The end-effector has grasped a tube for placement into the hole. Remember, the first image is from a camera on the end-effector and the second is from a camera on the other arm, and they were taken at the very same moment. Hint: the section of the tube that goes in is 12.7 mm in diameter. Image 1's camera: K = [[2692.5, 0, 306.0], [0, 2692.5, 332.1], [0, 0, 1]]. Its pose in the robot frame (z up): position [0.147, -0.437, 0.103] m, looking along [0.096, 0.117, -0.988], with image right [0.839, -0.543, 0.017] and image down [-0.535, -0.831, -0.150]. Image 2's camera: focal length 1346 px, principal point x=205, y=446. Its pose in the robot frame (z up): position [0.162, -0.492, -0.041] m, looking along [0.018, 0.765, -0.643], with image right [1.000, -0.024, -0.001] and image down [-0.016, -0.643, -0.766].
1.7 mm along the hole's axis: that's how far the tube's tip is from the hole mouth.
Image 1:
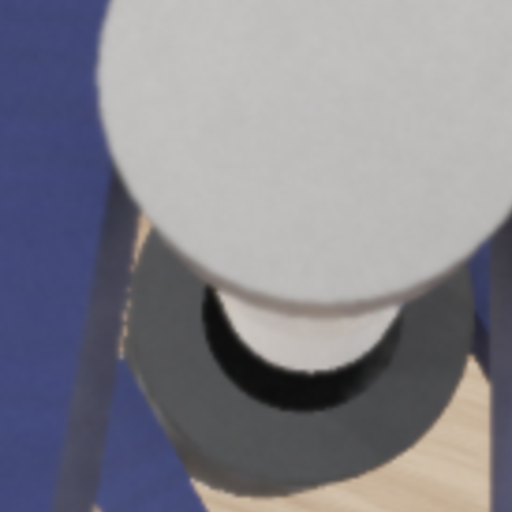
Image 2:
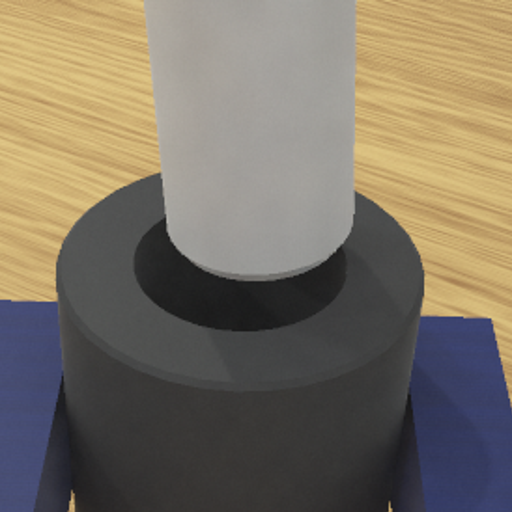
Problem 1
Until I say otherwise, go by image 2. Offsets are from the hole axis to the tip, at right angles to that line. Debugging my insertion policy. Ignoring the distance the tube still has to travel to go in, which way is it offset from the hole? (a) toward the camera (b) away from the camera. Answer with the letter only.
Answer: b
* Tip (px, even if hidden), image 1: x=310, y=283
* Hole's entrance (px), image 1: x=303, y=311
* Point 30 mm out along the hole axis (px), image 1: x=339, y=268
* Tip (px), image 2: x=260, y=229
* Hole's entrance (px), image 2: x=240, y=262
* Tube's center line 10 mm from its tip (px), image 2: x=254, y=100
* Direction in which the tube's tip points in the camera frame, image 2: [0.07, 0.71, 0.70]
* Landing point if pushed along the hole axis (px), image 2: x=259, y=250
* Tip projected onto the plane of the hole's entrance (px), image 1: x=308, y=286
